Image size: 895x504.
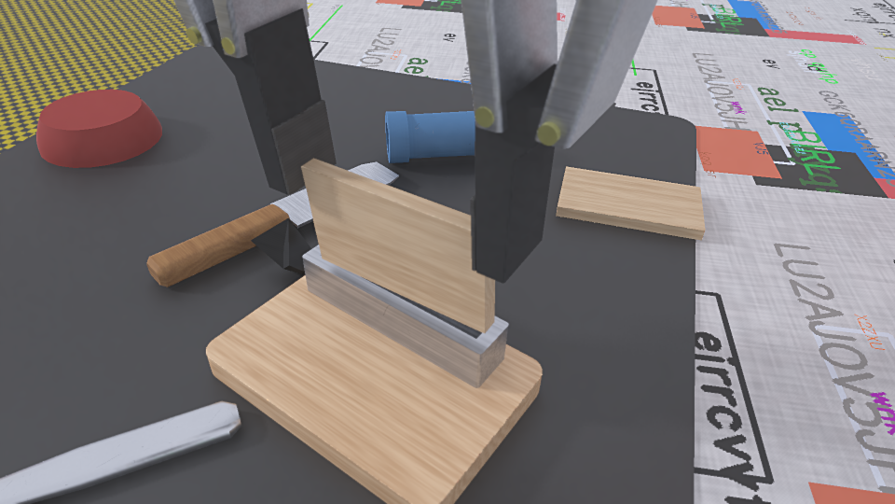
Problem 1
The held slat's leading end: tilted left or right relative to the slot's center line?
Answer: right
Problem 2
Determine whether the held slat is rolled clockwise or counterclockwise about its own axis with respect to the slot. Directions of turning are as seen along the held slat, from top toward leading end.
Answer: counterclockwise
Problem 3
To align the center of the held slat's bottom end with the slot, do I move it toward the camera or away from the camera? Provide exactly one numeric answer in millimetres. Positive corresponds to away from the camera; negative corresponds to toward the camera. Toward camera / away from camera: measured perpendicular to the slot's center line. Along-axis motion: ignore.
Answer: 6.6
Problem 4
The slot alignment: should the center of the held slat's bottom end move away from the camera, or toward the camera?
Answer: away
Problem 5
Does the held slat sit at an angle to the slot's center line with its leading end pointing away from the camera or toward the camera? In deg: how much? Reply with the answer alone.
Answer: away, 1°
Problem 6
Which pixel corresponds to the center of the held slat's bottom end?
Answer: (402, 288)
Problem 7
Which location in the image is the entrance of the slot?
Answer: (399, 288)
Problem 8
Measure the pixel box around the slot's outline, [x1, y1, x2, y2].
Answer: [320, 245, 489, 339]
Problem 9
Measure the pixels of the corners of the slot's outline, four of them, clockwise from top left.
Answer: (320, 254), (334, 245), (489, 325), (476, 339)
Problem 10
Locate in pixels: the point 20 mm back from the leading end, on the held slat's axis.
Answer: (397, 243)
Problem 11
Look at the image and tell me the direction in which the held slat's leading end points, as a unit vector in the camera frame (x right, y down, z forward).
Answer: [0.04, 0.76, 0.65]
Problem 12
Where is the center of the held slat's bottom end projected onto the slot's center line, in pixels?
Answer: (399, 276)
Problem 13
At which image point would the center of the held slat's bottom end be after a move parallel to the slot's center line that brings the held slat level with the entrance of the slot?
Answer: (403, 300)
